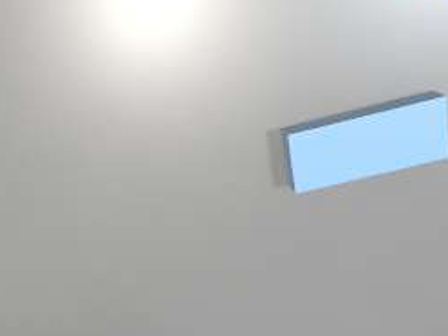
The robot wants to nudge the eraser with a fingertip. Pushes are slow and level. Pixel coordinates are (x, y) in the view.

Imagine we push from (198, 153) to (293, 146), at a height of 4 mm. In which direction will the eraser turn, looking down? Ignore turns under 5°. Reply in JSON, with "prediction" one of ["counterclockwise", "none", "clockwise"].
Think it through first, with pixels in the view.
In the view, it goes mostly right.
The center of mass is at (363, 142).
The push's line passes through the center of mass.
Pushing right, through the center of mass, slides it with almost no turn.
Answer: {"prediction": "none"}
